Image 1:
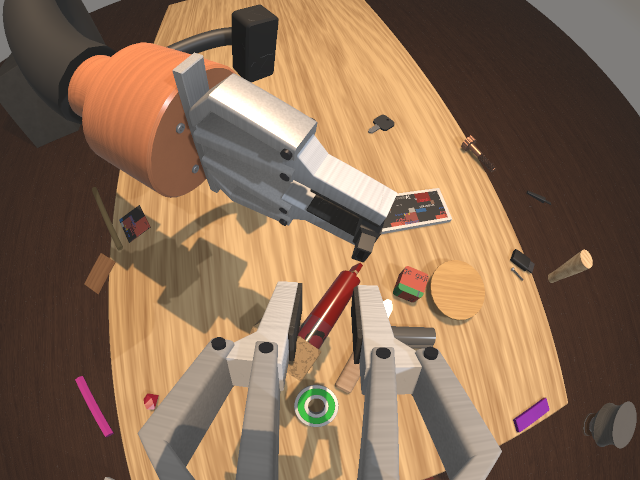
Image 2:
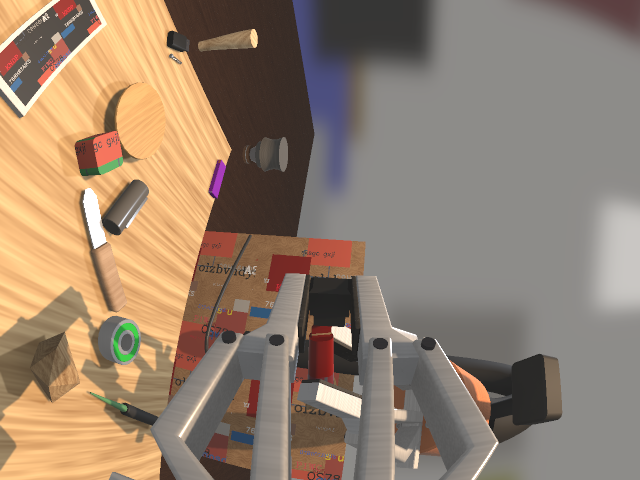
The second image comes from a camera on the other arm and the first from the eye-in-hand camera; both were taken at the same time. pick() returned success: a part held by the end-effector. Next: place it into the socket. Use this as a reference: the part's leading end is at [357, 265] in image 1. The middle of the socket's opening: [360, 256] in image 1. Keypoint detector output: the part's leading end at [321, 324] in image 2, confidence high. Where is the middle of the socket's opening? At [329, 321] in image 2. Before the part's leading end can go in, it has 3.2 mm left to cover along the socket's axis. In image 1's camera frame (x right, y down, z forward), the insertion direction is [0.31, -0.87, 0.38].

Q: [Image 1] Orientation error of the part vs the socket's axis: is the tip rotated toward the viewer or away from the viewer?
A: away

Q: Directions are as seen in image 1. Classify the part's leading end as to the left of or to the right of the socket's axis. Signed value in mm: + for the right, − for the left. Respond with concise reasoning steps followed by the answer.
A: Tip at [357, 265], socket at [360, 256]
Gap along the axis ≈ 3.2 mm
Pushed straight in, it lands at [359, 259]
Its miss has a component of 0.1 px to the left
Scale that way ≈ 2.3 px/mm
Offset = 0.1 / 2.3 = 0.0 mm
Final answer: 0.0

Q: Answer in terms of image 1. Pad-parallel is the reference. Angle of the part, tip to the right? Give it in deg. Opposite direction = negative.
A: 31

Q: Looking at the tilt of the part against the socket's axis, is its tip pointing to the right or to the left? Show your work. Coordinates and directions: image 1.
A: Tip at [357, 265]
50 mm back along its center line: [291, 362]
If it were straight, that would be at [322, 377]
The difference has a component of 33.9 px to the left
At about 2.52 px/mm, that's 33.9 / 2.52 = 13.5 mm
Its rear end leans asin(13.5 / 50) = 16° that way, so its tip points to the right
Final answer: right

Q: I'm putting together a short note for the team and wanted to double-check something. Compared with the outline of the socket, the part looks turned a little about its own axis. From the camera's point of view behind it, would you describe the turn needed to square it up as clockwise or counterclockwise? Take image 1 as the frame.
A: Counterclockwise

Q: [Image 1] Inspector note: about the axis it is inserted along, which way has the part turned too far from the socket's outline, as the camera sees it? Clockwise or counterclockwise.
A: clockwise

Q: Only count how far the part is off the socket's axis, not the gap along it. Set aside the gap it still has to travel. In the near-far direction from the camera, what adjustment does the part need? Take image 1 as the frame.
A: Move it nearer the camera.

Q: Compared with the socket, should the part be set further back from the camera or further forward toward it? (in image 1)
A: Further forward
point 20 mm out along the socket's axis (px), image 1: [347, 299]
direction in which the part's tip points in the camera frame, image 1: [0.55, -0.74, 0.37]
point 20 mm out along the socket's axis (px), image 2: [328, 346]
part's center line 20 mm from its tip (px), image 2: [321, 357]
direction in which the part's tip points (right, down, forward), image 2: [0.01, -0.95, -0.33]
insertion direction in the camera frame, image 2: [0.00, -0.82, -0.57]
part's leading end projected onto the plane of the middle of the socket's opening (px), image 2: [321, 320]
